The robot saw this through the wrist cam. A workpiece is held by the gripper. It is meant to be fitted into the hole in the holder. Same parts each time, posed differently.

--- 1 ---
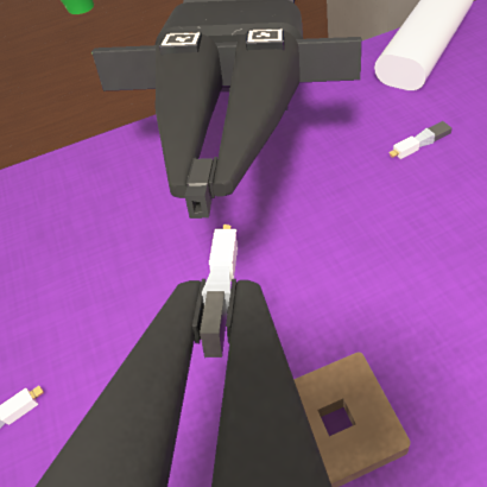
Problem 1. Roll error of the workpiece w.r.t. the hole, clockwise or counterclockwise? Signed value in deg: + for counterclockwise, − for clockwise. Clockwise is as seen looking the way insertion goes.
-3
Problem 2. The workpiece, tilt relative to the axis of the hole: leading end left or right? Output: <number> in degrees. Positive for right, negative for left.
0
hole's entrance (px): (196, 207)
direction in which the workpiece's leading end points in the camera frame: [-0.03, -0.64, 0.77]

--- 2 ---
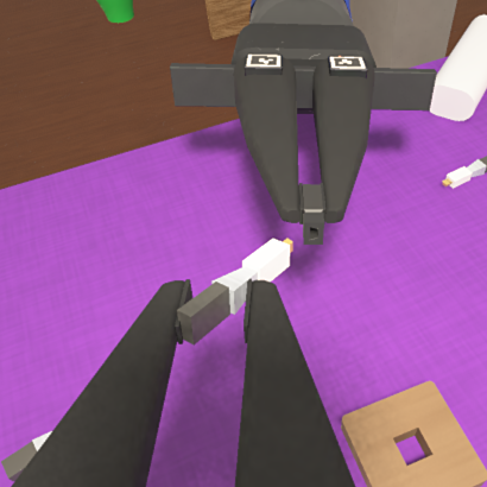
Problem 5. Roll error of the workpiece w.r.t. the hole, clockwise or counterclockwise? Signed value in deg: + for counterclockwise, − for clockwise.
1
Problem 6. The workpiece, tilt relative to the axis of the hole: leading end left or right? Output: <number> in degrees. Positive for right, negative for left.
34
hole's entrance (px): (313, 233)
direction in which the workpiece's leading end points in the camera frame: [0.54, -0.45, 0.72]
